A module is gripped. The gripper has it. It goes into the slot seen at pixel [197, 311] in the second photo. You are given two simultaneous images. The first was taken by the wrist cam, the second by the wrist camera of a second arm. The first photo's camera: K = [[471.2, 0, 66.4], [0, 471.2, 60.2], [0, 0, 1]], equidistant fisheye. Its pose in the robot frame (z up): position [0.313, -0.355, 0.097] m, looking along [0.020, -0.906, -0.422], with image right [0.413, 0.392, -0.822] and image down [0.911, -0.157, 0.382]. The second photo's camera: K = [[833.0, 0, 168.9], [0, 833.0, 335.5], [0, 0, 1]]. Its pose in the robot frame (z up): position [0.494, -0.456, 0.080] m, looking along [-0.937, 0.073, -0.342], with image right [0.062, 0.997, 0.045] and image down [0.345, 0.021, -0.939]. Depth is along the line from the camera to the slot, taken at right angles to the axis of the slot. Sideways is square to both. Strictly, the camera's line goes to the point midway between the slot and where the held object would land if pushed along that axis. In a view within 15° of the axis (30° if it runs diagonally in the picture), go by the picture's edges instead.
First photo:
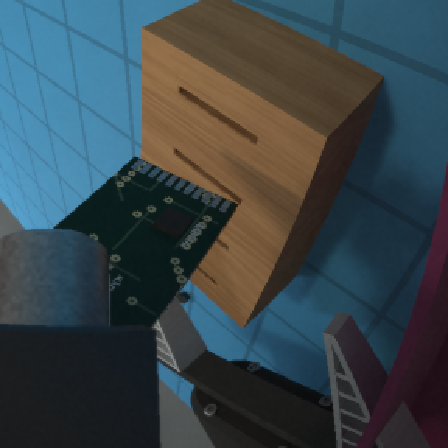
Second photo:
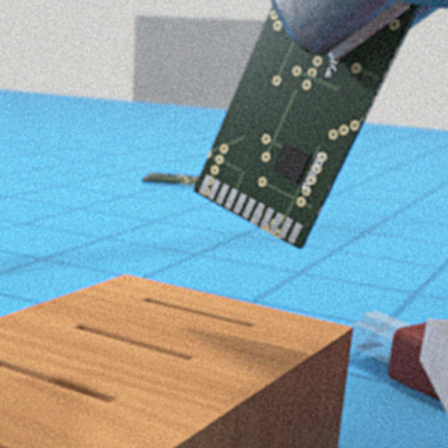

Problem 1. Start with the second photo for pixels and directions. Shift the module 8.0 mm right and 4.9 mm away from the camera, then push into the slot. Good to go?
No. That move goes the wrong way. Swing the module's tail end 20° left, pivoting on its tip. Move the module 8.0 mm left and 4.9 mm away from the camera. Then push it straight in.
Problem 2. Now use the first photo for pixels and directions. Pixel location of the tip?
(184, 182)
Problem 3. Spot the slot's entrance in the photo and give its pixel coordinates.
(215, 114)
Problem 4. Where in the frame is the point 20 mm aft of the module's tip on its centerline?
(131, 241)
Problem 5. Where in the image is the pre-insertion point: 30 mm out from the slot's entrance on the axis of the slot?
(115, 179)
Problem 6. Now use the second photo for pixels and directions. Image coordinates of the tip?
(245, 219)
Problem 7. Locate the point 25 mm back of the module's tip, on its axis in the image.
(306, 87)
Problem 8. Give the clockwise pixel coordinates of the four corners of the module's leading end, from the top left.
(192, 191), (196, 191), (302, 249), (299, 249)
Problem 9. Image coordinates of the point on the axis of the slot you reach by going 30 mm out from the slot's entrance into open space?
(206, 156)
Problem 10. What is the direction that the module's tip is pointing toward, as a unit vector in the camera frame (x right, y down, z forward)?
[-0.38, 0.86, 0.33]
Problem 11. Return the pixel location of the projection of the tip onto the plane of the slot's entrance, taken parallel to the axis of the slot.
(238, 322)
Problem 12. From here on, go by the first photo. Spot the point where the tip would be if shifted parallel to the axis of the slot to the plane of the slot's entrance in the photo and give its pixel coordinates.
(246, 136)
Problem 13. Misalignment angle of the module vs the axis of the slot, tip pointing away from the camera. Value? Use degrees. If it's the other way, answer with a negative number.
18
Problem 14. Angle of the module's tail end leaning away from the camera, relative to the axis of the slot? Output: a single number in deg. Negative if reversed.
-18
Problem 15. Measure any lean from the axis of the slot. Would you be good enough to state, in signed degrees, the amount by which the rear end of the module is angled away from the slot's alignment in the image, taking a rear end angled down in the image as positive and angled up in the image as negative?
+9°
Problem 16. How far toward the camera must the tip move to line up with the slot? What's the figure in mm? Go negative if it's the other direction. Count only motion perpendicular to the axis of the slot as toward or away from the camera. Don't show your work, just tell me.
-4.6
